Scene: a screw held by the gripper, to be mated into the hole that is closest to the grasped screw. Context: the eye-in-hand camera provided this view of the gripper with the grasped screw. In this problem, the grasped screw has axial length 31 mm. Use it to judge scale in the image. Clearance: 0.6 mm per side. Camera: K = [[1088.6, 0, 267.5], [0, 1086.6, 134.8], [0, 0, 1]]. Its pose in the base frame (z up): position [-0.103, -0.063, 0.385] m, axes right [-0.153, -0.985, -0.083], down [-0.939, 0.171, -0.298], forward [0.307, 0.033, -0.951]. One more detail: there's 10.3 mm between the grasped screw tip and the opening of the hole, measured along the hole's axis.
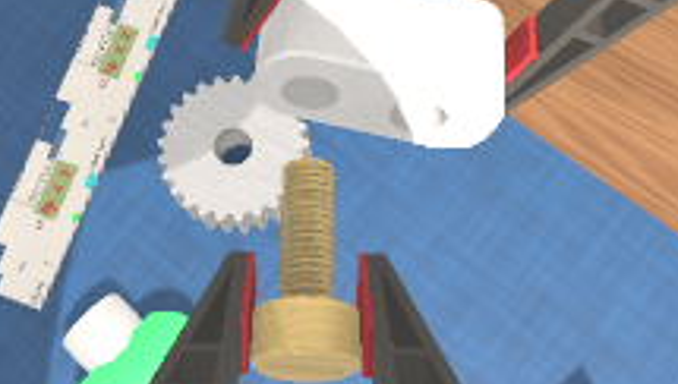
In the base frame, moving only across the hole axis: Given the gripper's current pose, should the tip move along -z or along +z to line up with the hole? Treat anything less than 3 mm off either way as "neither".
+z

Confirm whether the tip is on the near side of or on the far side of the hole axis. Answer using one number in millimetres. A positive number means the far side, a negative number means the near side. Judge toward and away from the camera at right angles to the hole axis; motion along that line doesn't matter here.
+4.9

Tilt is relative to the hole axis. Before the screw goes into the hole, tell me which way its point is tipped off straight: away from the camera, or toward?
Toward

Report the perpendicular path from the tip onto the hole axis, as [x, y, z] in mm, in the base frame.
[1.3, 0.2, 4.8]

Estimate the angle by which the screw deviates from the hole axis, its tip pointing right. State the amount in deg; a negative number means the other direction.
-5

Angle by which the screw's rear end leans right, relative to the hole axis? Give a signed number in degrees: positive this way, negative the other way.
+5

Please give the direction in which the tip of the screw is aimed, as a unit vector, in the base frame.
[0.97, -0.16, -0.19]

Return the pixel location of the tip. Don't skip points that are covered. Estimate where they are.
(308, 168)

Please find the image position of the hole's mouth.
(310, 93)

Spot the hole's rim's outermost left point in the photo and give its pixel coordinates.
(280, 90)

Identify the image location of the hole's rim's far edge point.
(308, 109)

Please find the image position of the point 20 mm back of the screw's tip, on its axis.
(306, 293)

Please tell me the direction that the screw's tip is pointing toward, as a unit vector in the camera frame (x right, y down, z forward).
[0.03, -0.88, 0.47]

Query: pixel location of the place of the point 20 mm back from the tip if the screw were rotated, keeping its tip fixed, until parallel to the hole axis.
(295, 290)

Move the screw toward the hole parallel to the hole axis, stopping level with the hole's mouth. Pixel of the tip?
(313, 111)

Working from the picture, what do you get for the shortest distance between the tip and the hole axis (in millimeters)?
5.0
